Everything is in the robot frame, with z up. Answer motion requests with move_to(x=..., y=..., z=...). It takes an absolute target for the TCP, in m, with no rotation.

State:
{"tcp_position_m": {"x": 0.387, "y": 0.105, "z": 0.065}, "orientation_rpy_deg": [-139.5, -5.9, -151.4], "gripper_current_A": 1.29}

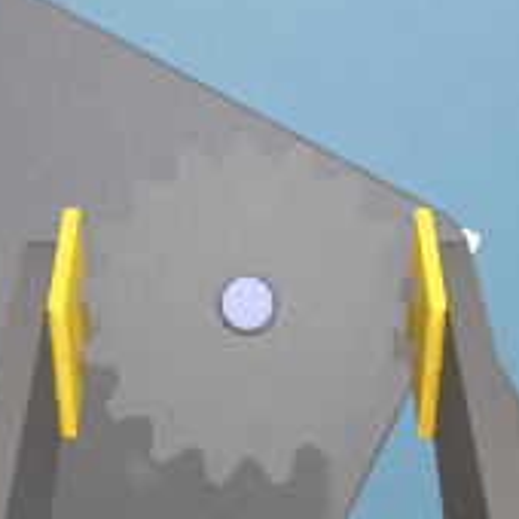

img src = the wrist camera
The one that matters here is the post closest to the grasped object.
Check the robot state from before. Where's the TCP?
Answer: {"x": 0.387, "y": 0.105, "z": 0.065}
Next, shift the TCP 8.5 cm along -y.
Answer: move_to(x=0.387, y=0.020, z=0.065)
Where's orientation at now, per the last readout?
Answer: [-139.5, -5.9, -151.4]
